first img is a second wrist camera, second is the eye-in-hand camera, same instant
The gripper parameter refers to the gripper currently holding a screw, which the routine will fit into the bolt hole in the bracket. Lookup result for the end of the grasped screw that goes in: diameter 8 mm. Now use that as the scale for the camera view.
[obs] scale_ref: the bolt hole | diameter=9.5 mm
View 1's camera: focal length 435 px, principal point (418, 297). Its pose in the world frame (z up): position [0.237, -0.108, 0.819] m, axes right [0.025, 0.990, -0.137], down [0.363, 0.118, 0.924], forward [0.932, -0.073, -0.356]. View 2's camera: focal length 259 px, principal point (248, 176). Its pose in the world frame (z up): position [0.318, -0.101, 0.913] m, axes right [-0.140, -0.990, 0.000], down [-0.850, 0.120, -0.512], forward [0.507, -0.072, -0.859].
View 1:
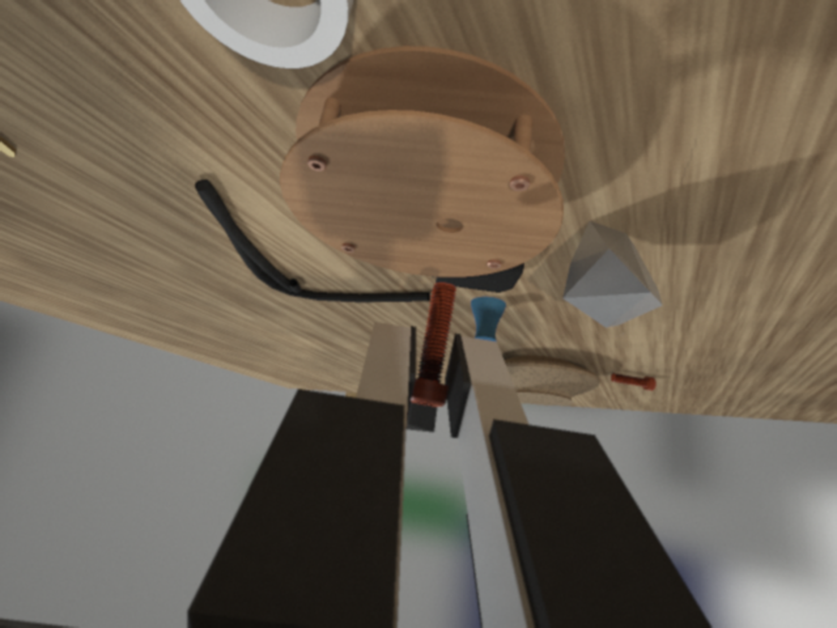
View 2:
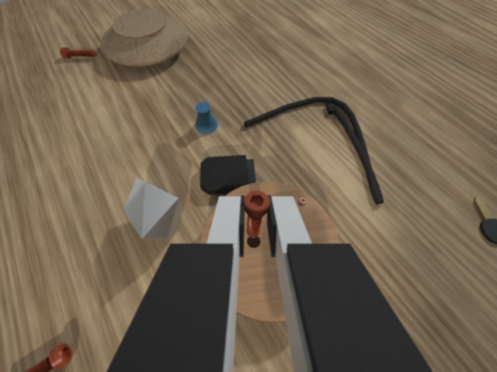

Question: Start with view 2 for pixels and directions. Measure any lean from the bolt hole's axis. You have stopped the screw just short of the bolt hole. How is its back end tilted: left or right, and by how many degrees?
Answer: Right, 2°
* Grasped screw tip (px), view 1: (445, 286)
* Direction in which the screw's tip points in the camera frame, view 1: [0.18, -0.94, 0.29]
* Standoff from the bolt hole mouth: 23.4 mm

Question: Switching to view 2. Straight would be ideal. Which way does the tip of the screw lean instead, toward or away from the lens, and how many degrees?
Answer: Toward the lens, 4°
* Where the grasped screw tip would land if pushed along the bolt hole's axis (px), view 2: (252, 242)
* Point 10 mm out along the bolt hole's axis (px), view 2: (254, 236)
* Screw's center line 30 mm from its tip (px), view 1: (429, 378)
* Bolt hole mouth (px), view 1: (449, 225)
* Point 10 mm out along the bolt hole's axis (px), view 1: (446, 251)

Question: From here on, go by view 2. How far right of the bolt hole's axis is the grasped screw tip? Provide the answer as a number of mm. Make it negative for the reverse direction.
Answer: -0.8

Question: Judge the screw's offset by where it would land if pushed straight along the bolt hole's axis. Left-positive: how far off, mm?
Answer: 0.8 mm
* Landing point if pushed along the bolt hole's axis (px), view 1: (452, 224)

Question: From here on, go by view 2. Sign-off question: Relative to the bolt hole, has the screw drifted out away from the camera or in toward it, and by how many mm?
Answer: In toward the camera, 1.2 mm

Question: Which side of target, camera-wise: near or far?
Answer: Near.
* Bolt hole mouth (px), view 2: (253, 241)
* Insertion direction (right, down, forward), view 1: [0.14, -0.92, 0.36]
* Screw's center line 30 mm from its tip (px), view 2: (256, 207)
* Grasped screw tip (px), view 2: (253, 231)

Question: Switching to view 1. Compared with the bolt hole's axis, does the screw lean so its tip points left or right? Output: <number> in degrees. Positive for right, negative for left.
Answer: 3

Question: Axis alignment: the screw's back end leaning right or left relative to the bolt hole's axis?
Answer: Left
